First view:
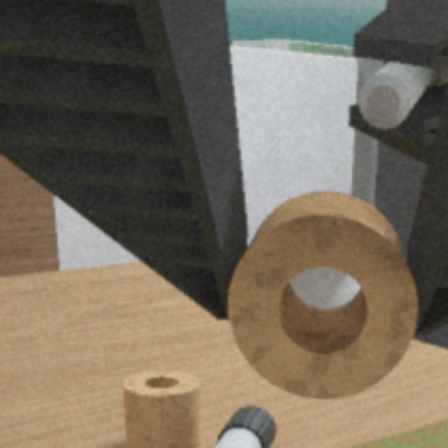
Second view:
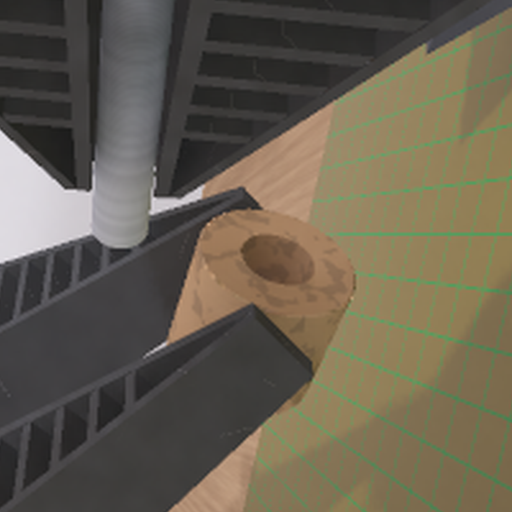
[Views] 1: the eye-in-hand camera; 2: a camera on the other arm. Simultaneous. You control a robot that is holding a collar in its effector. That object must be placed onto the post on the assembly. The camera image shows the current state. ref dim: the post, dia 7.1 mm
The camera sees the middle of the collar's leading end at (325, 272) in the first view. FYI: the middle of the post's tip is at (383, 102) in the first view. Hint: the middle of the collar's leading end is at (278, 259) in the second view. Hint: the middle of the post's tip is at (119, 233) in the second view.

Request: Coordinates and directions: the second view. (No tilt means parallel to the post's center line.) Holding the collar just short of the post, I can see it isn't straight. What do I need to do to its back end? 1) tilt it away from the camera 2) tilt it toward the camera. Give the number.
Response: 1

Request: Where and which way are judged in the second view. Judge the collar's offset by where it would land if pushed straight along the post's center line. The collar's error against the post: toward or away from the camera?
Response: Away

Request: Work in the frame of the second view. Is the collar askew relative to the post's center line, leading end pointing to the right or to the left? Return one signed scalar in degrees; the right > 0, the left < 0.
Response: +6

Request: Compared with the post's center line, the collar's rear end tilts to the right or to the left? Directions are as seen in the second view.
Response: Left
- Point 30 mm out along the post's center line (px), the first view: (344, 146)
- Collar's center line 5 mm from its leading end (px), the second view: (267, 286)
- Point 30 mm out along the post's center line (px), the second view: (108, 367)
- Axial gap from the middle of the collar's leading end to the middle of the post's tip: 7.9 mm
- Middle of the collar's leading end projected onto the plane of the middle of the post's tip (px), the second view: (289, 219)
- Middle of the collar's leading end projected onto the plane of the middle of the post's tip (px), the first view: (336, 255)

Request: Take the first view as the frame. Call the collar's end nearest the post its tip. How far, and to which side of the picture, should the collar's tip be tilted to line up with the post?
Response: 10° to the right

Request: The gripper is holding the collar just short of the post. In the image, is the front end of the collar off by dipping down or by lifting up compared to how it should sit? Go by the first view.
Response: down

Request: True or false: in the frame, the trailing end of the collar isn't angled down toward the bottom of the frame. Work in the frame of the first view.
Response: True

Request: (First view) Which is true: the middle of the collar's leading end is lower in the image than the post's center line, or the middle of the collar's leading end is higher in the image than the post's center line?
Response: Lower

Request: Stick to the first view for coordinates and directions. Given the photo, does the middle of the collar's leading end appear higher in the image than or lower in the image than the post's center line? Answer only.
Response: Lower

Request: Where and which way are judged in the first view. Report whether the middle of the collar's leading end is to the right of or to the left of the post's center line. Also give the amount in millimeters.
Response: 6.6 mm left

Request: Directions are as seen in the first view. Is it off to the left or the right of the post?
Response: left
